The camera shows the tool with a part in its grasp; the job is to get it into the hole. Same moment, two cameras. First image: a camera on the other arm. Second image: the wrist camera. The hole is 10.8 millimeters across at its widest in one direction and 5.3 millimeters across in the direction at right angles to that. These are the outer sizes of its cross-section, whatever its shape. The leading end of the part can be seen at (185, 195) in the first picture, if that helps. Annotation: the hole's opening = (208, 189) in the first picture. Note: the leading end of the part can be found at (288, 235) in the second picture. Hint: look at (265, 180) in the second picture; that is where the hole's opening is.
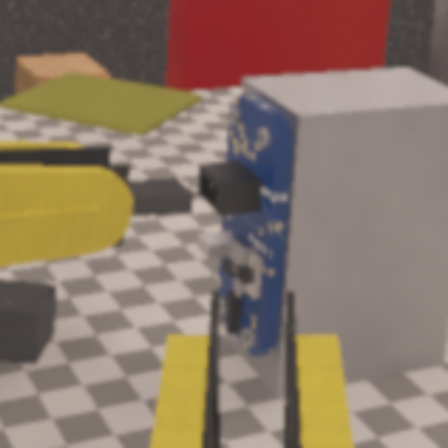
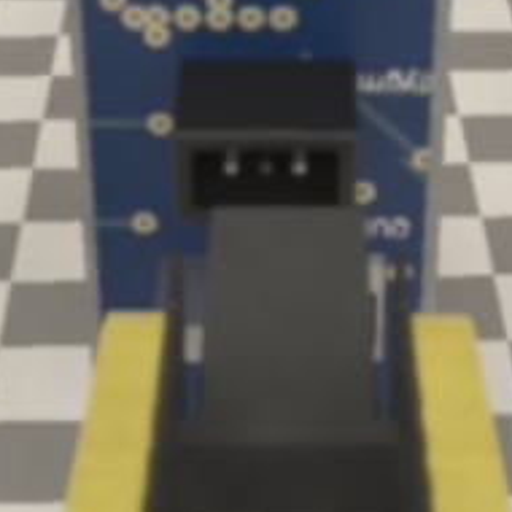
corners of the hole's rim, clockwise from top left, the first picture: (200, 171), (218, 187), (216, 209), (198, 192)
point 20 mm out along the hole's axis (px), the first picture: (126, 198)
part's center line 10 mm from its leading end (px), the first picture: (144, 197)
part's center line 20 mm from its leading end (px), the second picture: (288, 436)
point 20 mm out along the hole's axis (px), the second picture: (259, 371)
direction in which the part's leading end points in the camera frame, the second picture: [0.01, -0.40, 0.92]
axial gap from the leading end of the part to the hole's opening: 6.5 mm
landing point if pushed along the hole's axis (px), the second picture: (289, 180)
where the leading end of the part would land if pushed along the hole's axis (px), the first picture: (211, 192)

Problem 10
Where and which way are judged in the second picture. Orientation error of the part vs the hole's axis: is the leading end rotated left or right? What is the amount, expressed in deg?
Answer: 0 deg

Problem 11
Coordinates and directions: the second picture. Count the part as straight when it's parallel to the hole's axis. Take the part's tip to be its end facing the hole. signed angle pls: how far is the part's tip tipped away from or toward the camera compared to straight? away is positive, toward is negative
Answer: +3°

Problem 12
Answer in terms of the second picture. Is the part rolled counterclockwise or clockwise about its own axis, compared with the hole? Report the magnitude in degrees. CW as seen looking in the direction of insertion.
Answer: 0 deg

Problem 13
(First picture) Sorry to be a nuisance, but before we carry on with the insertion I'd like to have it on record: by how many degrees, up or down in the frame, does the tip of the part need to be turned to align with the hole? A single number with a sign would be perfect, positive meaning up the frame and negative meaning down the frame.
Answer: +3°

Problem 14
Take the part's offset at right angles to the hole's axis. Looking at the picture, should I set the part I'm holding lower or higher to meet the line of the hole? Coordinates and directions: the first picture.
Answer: higher
